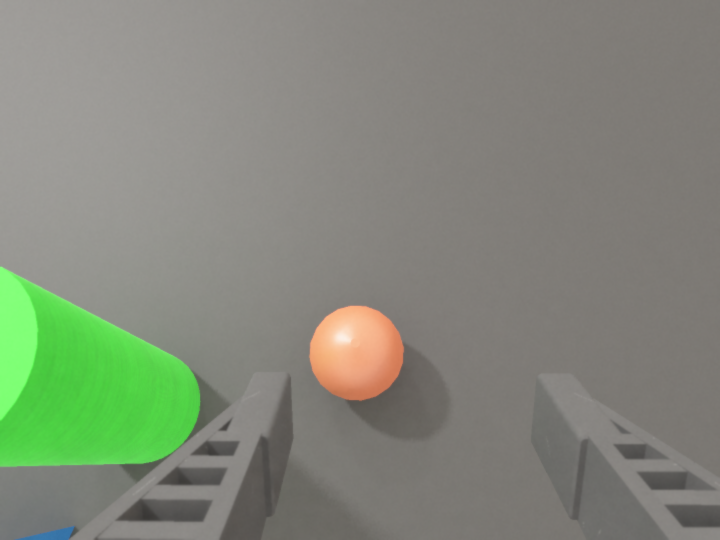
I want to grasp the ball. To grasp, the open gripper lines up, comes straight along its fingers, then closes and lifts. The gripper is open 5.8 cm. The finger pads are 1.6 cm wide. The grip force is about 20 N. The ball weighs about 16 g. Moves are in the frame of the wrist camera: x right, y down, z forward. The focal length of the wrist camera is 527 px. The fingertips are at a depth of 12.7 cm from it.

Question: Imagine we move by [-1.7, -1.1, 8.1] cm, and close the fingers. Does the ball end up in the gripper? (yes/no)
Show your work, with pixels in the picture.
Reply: Open fingertips: [276, 325] and [422, 326]
Their height above the table: 2.4 cm
Way in: clear.
The fingers overlap it by 1.9 cm from their tips.
Width at the pads: 3.6 cm
Once gripped, the pads press on it about 15° from head-on.
Weight: about 16 g
Center of mass: [356, 352]
The pads can hold that.
Answer: yes

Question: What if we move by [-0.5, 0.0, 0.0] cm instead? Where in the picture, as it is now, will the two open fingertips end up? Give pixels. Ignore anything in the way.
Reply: [273, 407] and [513, 408]

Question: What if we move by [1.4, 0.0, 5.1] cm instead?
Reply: [353, 368] and [526, 369]

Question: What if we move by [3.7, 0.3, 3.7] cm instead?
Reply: [426, 387] and [613, 388]

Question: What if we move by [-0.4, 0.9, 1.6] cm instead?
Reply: [284, 424] and [497, 426]
